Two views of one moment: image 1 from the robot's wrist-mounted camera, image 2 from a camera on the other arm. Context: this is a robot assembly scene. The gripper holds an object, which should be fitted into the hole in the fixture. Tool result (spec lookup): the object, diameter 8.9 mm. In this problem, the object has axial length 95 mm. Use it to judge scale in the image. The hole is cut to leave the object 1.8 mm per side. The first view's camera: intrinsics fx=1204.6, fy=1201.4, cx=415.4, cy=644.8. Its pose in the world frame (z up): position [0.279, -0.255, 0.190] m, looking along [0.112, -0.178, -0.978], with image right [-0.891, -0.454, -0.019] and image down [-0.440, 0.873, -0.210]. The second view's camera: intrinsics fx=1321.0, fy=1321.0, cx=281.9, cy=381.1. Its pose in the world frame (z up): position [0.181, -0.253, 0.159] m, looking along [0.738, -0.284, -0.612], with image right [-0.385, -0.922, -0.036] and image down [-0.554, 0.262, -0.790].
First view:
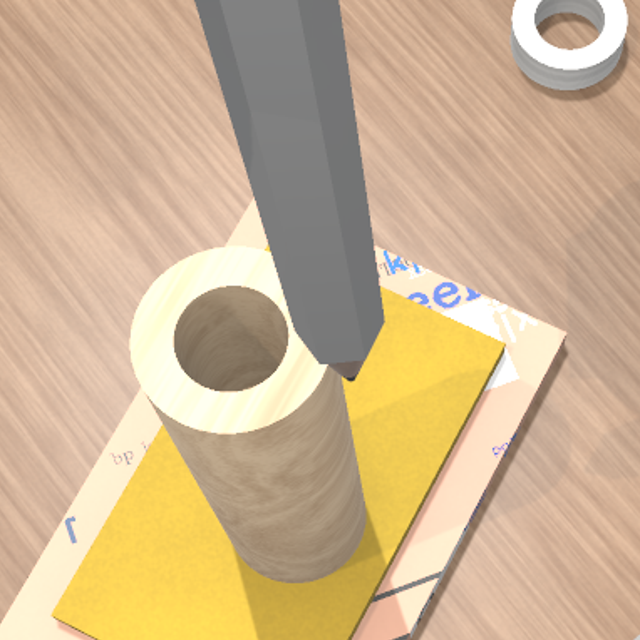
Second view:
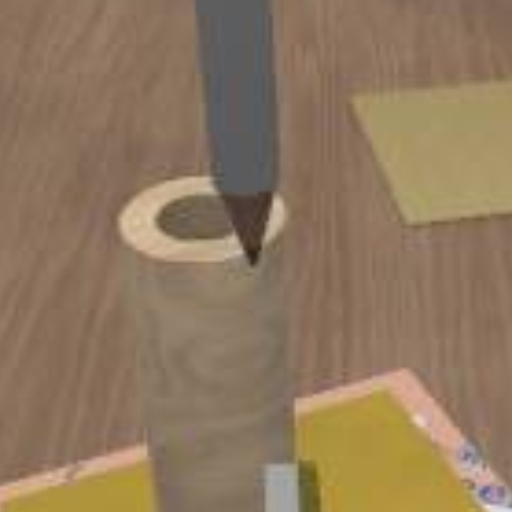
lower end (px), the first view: x=351, y=377
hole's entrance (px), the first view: x=230, y=338
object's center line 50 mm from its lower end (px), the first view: x=280, y=59
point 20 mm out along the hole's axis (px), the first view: x=194, y=239
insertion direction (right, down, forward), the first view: [0.02, 0.21, 0.98]
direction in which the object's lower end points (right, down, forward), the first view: [0.04, 0.21, 0.98]
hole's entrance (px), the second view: x=202, y=216
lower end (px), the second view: x=253, y=264
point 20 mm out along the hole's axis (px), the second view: x=191, y=76
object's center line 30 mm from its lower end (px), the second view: x=235, y=34
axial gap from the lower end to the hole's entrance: 0.2 mm
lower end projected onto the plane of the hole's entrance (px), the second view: x=253, y=265
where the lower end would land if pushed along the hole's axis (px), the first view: x=351, y=378
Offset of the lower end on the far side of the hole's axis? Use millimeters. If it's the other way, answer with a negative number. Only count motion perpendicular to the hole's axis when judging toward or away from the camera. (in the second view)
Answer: -12.7
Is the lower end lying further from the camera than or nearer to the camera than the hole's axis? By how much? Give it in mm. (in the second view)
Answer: nearer, 12.7 mm
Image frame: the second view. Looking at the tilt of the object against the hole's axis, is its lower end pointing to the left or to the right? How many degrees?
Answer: right, 1°
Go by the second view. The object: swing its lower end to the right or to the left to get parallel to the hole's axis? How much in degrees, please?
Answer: left, 1°
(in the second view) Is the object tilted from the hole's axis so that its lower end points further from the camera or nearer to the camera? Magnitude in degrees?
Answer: nearer, 1°
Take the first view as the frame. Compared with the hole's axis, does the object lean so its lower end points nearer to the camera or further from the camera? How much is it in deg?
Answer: 0°
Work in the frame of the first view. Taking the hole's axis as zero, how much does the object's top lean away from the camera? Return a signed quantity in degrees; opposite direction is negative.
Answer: 0
